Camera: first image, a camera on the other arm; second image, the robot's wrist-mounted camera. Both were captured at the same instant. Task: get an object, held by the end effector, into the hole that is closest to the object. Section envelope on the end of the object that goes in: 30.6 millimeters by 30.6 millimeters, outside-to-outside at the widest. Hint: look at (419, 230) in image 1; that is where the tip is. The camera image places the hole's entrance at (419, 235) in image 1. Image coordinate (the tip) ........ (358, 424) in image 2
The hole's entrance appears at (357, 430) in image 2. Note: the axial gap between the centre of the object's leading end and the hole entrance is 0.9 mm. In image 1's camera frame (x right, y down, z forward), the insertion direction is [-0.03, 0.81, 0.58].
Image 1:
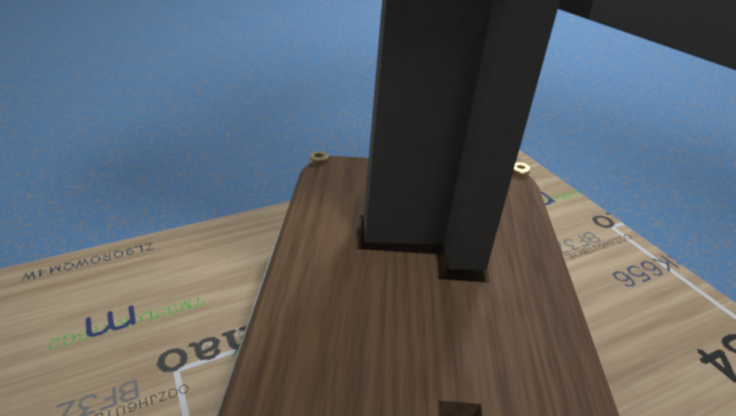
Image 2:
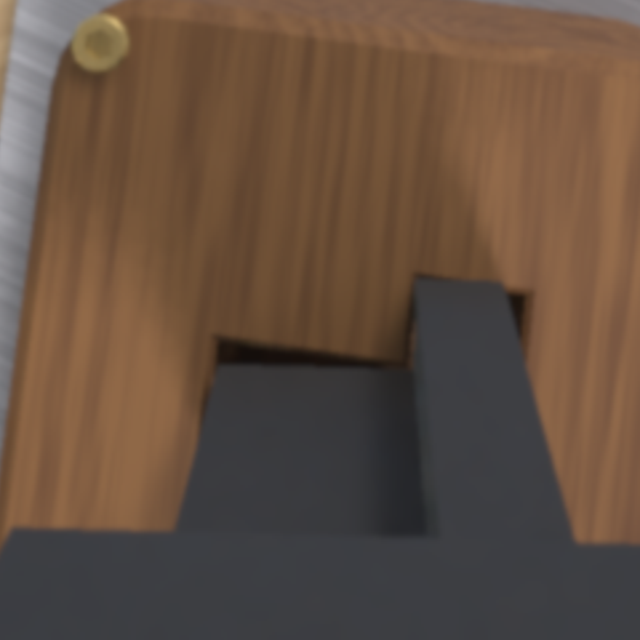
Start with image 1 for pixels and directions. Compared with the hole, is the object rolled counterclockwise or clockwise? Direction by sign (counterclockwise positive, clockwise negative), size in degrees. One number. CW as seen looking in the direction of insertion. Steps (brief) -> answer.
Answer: Across its tip, its midline runs from (364, 228) to (474, 232)
Matched to the hole, that would run from (364, 224) to (475, 236)
So it's rolled about 6° counterclockwise
Answer: +6
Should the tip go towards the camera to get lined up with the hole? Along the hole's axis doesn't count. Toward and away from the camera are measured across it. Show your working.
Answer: Image 1: tip at (419, 230), hole at (419, 235)
Image 2: tip at (358, 424), hole at (357, 430)
Let g be the gap along the axis, d the offset away from image 1's camera, and s the offset to the right in image 1
s ≈ 0.0 mm
In image 1 it looks 1.3 mm out along the axis: 0.79 g + 0.62 d = 1.3
In image 2 it looks -0.6 mm out along the axis: 0.31 g - 0.95 d + 0.03 s = -0.6
Solving: g = 0.9 mm, d = 0.9 mm
Answer: yes
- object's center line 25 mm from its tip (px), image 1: (433, 151)
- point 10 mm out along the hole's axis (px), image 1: (422, 205)
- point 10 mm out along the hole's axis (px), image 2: (352, 463)
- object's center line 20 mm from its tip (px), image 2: (357, 495)
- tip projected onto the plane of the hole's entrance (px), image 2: (359, 421)
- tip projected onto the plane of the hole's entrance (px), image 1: (419, 233)
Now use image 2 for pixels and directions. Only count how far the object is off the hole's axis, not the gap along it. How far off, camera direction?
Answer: 0.9 mm too close to the camera.
